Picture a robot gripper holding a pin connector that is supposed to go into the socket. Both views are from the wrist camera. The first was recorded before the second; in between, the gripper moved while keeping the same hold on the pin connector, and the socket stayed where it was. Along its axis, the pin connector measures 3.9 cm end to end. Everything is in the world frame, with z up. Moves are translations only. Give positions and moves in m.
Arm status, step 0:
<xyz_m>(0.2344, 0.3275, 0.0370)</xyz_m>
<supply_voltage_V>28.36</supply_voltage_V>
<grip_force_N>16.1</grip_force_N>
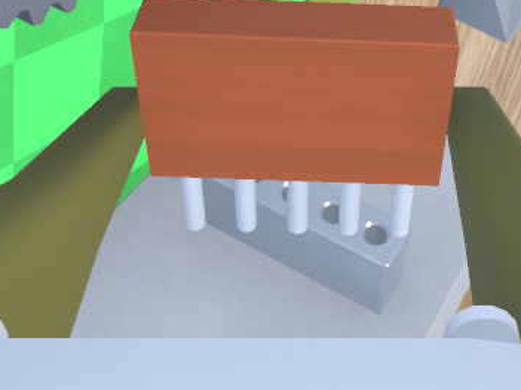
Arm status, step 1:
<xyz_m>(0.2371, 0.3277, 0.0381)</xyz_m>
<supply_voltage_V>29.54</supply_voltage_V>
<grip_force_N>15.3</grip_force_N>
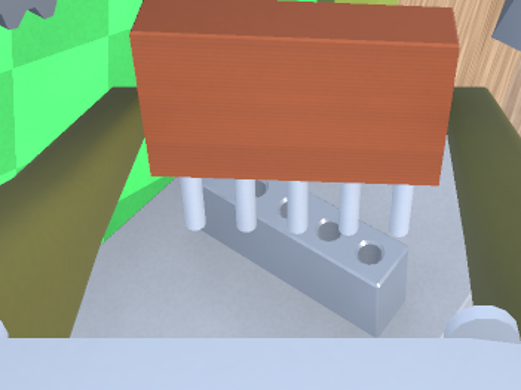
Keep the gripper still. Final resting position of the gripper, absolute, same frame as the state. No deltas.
(0.2371, 0.3277, 0.0381)
